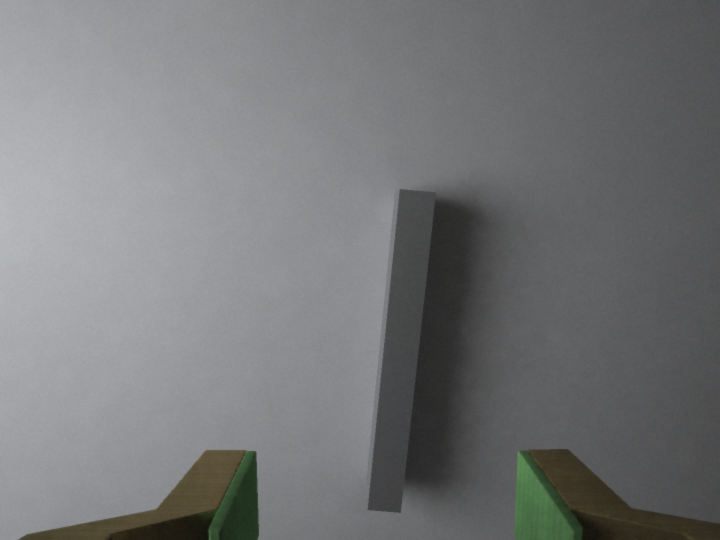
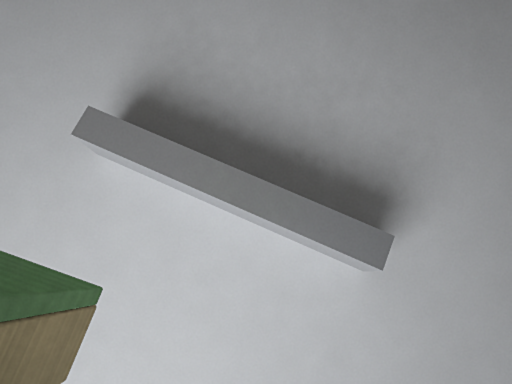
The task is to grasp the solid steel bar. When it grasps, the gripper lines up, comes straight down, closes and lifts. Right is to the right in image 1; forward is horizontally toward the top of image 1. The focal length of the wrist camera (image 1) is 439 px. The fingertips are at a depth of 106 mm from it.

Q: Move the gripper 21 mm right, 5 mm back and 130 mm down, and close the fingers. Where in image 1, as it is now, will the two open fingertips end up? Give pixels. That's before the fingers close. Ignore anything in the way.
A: [353, 350] and [469, 350]

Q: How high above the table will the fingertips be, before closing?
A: 10 mm

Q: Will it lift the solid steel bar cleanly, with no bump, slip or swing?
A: Yes

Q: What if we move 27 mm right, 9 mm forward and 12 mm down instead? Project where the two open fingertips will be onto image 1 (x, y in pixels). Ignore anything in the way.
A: [369, 433] and [602, 432]

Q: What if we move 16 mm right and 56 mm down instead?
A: [336, 398] and [505, 398]

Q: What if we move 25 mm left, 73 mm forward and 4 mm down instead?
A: [147, 188] and [415, 187]
